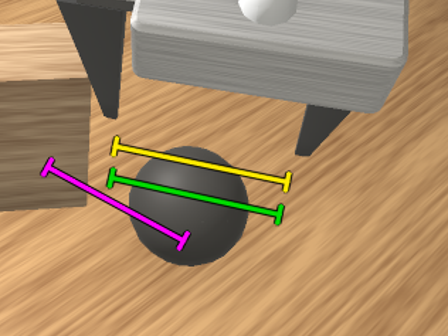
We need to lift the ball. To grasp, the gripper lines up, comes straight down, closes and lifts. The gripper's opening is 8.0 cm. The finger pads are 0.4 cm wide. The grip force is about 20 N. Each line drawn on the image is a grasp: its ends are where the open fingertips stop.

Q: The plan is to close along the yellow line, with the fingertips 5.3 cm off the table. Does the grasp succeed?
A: No
